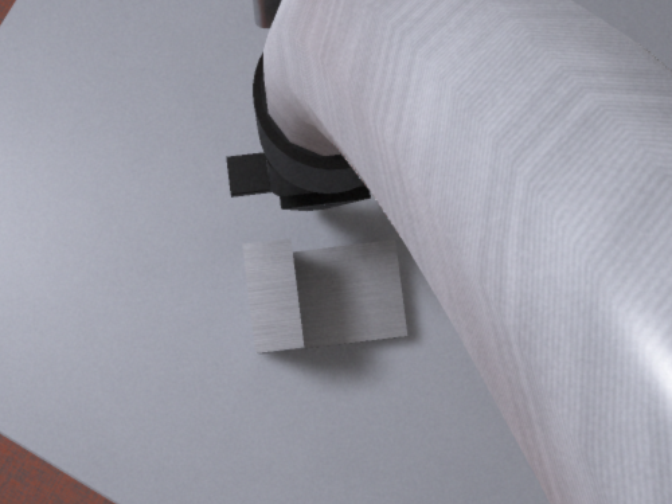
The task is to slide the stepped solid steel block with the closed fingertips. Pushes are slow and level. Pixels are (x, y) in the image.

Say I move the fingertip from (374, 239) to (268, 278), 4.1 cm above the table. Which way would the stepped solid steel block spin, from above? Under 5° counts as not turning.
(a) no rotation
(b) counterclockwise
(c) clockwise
b
